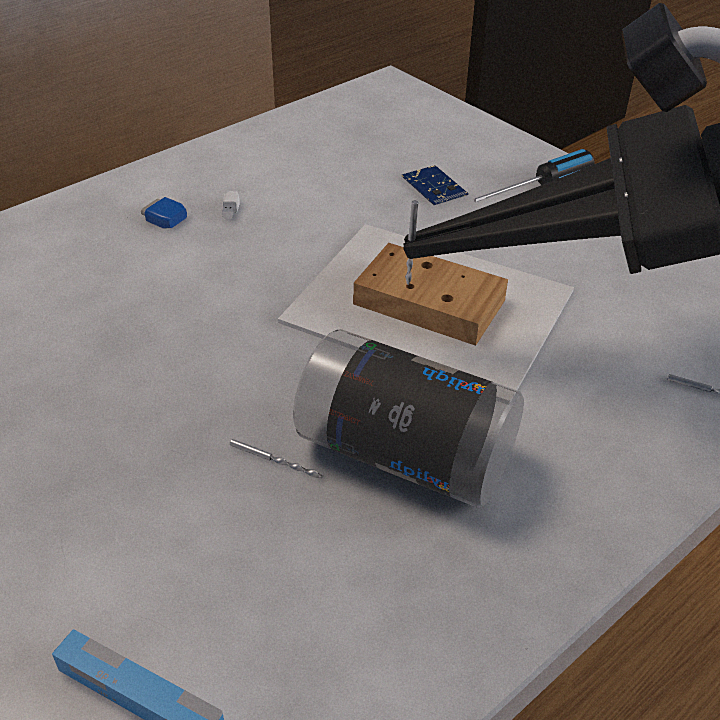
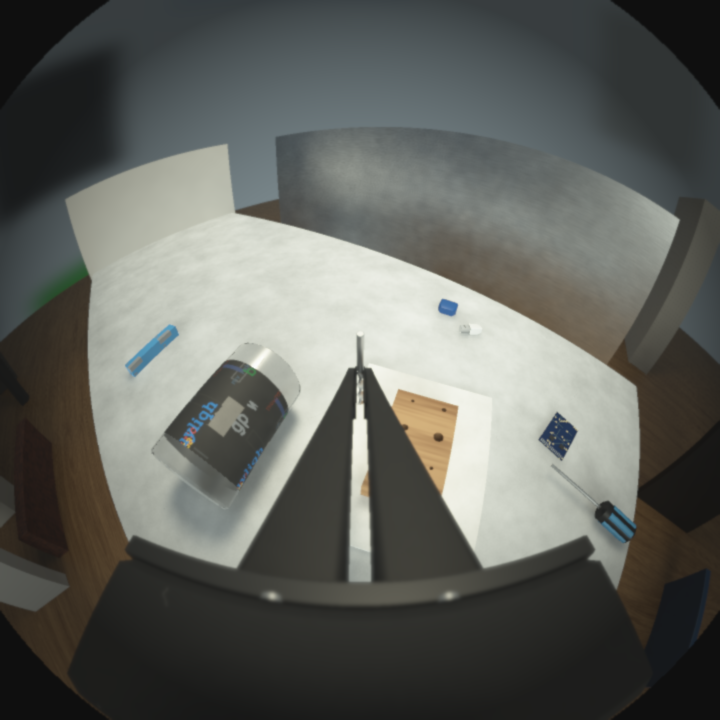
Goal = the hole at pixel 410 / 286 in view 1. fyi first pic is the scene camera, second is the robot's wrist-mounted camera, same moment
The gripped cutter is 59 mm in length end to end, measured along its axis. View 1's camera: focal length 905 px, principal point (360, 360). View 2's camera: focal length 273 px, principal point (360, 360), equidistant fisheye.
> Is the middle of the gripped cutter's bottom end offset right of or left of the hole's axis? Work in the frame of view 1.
Left
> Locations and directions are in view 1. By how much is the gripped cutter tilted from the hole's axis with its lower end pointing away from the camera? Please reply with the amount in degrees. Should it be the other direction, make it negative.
1.9
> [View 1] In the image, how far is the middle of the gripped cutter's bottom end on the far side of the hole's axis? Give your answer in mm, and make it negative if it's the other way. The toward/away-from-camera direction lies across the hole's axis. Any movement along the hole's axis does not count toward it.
-34.0
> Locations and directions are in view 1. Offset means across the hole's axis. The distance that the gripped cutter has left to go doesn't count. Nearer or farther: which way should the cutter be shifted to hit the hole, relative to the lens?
Farther
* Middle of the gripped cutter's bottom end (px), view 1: (407, 282)
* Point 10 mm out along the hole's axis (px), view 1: (410, 274)
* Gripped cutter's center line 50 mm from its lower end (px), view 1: (413, 214)
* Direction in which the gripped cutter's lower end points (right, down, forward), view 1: [-0.03, 0.71, 0.70]
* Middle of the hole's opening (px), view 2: (404, 427)
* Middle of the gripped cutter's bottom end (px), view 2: (360, 403)
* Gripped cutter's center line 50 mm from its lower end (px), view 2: (360, 347)
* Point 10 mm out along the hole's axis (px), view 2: (406, 420)
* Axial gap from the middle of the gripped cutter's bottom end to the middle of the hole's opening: 29.1 mm
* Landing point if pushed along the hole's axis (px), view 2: (358, 427)
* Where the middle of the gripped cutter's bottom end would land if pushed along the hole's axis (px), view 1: (405, 319)
